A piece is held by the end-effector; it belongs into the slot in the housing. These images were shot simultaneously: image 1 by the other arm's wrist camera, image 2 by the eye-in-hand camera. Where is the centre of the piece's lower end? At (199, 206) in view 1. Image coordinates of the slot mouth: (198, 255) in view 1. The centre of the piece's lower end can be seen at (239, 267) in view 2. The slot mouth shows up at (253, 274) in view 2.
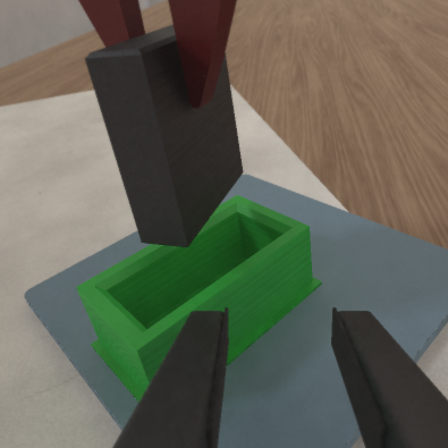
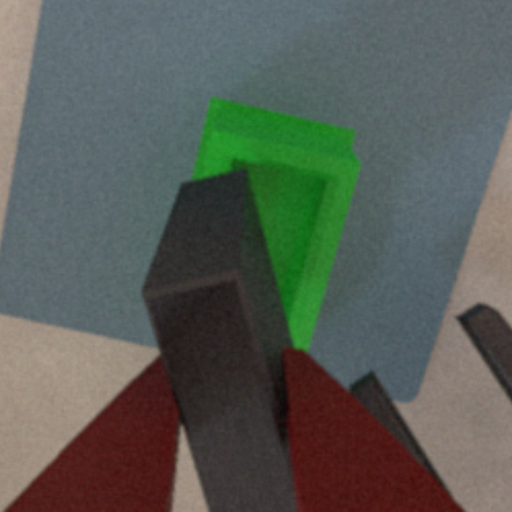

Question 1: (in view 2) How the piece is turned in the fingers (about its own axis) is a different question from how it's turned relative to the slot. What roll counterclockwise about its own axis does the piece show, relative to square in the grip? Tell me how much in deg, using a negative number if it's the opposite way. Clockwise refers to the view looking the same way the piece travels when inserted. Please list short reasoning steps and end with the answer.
Across its leading end, its midline runs from (212, 273) to (267, 261)
Square in the fingers, that would run from (211, 267) to (268, 267)
So it's rolled about 15° counterclockwise
Final answer: 15
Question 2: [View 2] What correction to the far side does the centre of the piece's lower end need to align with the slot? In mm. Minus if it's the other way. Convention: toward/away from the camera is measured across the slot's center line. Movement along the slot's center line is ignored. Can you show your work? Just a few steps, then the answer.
View 2: leading end at (239, 267), slot at (253, 274)
View 1: leading end at (199, 206), slot at (198, 255)
Let g be the gap along the axis, d the offset away from view 2's camera, and s the offset to the right in view 2
s ≈ -2.8 mm
In view 2 it looks -1.3 mm out along the axis: 0.45 g + 0.9 d + 0.02 s = -1.3
In view 1 it looks 12.8 mm out along the axis: 0.81 g - 0.41 d - 0.43 s = 12.8
Solving: g = 10.9 mm, d = -6.8 mm
Final answer: 6.8
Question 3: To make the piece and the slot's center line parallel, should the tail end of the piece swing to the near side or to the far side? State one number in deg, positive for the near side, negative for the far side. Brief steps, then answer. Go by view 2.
If it were straight, the piece would be seen about 26° from end-on
It's seen about 25° from end-on
Its tail end leans 26 - 25 = 1° to the near side, so its leading end points to the far side
Final answer: -1
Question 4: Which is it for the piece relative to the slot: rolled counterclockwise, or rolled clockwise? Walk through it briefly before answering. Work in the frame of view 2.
Across its leading end, its midline runs from (212, 273) to (267, 261)
Matched to the slot, that would run from (212, 261) to (267, 274)
So it's rolled about 28° counterclockwise
Final answer: counterclockwise
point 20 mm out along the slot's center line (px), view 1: (184, 190)
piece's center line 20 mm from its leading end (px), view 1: (184, 136)
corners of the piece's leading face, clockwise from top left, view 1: (207, 175), (240, 176), (187, 247), (147, 243)
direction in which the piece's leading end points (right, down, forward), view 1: [0.12, 0.87, 0.49]
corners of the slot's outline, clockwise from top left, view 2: (232, 160), (329, 182), (274, 379), (183, 359)
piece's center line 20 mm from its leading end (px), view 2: (236, 321)
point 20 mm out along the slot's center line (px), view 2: (255, 325)
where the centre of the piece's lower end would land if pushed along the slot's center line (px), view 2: (240, 243)
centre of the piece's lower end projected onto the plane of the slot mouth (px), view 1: (205, 238)
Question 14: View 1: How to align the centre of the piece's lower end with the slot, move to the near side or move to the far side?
near side
